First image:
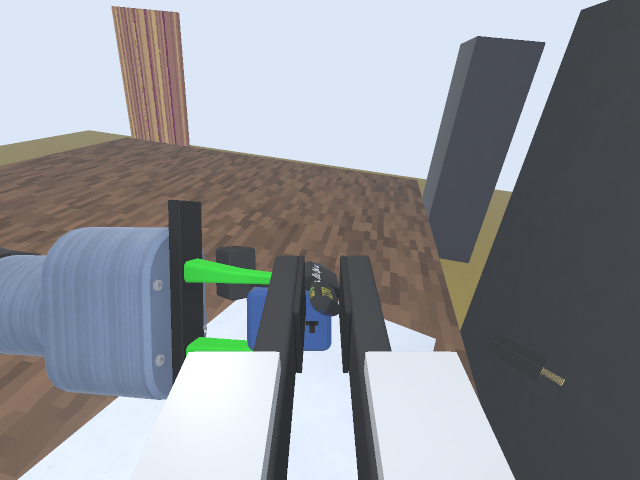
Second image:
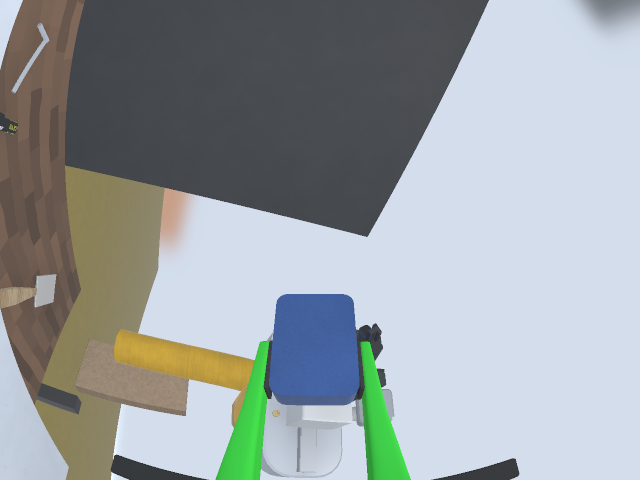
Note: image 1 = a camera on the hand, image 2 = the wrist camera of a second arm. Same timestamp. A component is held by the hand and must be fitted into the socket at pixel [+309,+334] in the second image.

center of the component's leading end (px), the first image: (318,269)
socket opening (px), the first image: (312,327)
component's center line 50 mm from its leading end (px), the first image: (324,300)
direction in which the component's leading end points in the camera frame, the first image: [-0.04, -0.06, 1.00]
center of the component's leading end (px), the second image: (374,329)
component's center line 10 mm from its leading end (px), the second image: (370,339)
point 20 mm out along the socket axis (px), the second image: (311,353)
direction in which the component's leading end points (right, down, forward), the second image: [0.01, -0.69, -0.73]
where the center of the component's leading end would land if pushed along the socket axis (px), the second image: (375,326)
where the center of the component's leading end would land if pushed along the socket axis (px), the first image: (318,268)
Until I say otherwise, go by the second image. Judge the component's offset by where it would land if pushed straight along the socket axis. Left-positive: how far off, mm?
-25.7 mm
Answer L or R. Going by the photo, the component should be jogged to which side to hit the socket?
L
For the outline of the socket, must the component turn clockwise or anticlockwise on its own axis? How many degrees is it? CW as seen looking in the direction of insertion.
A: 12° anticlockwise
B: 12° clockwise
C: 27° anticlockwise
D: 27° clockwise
C
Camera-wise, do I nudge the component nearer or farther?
nearer
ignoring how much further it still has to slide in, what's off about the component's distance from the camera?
it's too far
